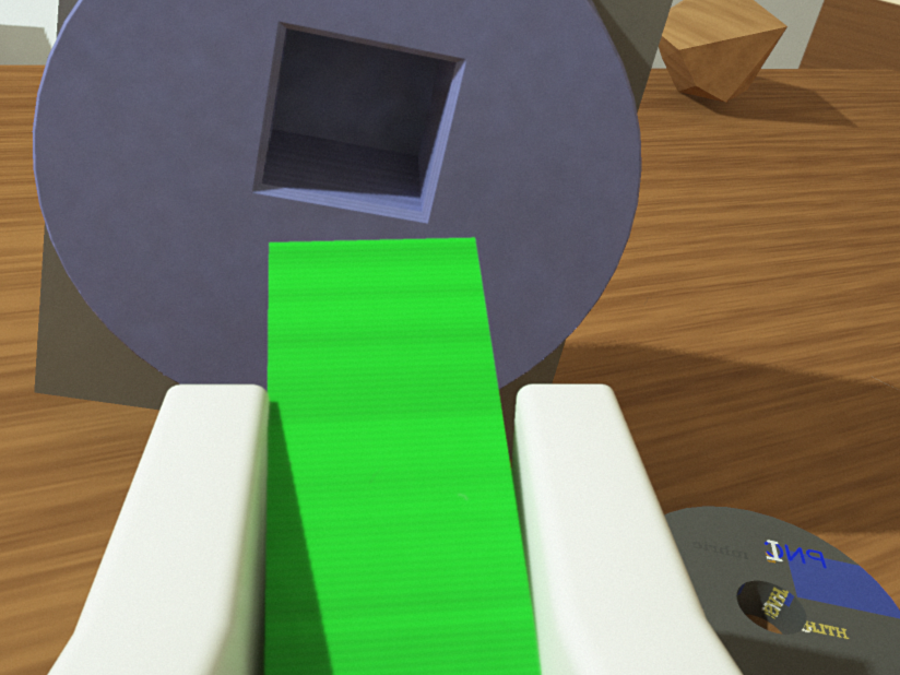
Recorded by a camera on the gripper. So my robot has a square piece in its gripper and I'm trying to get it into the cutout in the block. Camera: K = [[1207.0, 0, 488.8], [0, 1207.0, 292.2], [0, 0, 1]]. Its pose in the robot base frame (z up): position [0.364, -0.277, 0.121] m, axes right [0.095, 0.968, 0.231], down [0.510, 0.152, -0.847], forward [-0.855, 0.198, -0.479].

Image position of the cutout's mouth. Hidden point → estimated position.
(356, 127)
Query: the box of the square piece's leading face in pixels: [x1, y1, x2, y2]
[269, 237, 475, 373]
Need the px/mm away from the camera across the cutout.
7.5
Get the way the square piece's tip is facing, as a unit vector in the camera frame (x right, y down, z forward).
[-0.12, -0.73, 0.67]
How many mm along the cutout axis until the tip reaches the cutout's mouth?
33.0 mm
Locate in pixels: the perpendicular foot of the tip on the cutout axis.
(351, 255)
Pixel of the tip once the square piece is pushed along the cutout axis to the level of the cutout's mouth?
(373, 173)
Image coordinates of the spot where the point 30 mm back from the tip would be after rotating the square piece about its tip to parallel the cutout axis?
(370, 499)
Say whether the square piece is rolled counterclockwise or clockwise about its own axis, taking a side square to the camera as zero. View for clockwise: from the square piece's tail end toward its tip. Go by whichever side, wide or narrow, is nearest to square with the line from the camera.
clockwise
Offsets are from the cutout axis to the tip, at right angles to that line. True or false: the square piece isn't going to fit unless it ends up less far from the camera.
True
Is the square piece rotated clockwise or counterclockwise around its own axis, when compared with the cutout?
counterclockwise
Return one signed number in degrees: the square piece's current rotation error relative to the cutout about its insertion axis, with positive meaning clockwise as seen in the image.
-10
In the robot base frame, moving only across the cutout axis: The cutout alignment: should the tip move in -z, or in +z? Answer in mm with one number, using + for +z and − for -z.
5.8
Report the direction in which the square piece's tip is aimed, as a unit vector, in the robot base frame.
[-0.96, -0.09, 0.27]
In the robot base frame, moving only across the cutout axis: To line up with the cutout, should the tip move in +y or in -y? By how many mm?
-y, 3.2 mm
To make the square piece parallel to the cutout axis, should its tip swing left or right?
right
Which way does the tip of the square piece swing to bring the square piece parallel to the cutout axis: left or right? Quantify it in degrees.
right, 4 deg
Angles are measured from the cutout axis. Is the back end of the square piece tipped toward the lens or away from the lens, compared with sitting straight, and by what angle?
Away from the lens, 17°
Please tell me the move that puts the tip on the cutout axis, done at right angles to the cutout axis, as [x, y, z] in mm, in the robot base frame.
[-0.1, -3.2, 5.8]
